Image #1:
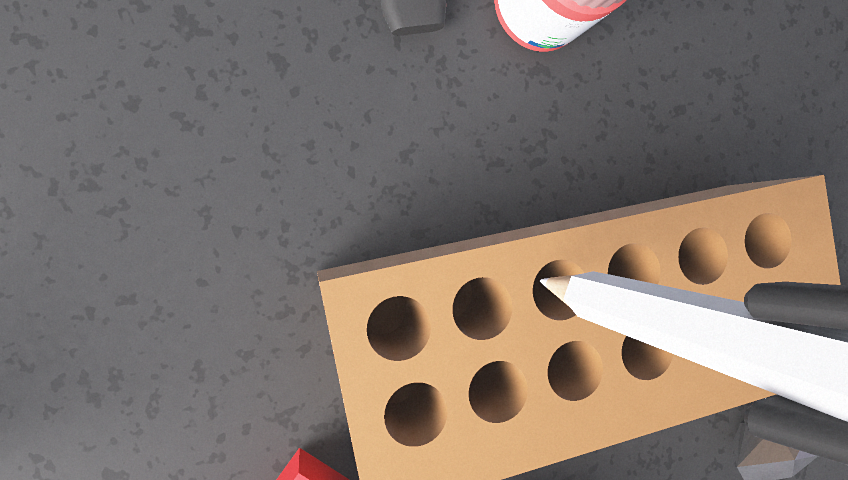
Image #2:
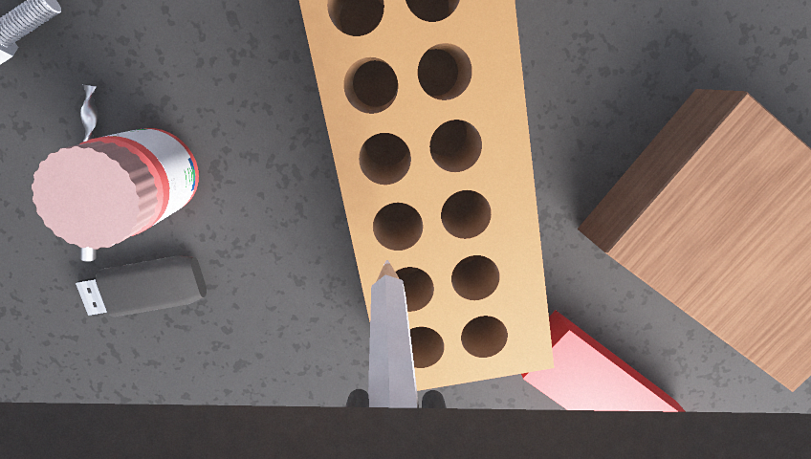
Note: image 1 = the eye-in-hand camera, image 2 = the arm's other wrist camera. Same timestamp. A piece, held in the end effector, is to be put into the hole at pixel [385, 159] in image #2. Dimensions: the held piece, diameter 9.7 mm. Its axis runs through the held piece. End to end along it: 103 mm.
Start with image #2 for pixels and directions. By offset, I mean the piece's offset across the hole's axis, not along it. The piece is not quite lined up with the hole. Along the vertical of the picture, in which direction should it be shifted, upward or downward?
Upward
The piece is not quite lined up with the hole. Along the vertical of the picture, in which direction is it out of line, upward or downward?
Downward
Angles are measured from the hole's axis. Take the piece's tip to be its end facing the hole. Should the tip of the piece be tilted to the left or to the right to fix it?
The tip should be tilted to the right.
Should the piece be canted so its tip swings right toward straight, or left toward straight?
Right
